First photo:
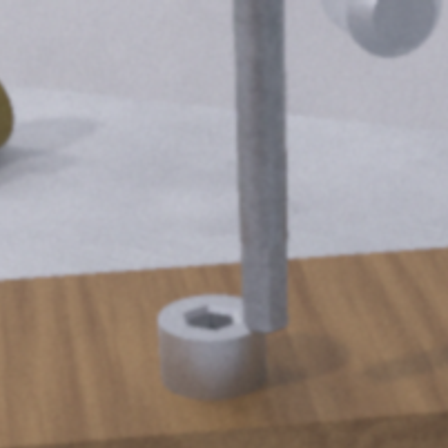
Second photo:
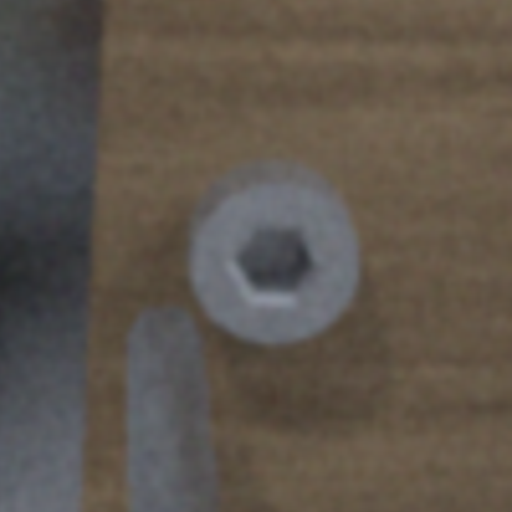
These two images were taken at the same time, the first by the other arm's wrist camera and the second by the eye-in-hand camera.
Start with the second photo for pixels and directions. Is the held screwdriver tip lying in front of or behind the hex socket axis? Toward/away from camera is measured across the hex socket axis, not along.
behind
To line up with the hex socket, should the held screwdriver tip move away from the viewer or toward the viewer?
toward
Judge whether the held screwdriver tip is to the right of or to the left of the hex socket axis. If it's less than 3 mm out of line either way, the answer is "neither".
left
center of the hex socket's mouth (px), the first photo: (211, 317)
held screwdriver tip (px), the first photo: (265, 325)
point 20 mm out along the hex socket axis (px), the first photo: (205, 145)
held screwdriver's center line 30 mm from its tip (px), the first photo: (259, 53)
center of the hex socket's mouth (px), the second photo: (275, 264)
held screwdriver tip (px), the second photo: (164, 335)
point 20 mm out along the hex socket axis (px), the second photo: (293, 352)
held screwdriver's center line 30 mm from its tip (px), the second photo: (173, 491)
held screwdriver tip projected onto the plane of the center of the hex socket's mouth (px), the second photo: (163, 326)
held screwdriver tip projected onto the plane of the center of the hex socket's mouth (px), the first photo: (265, 343)
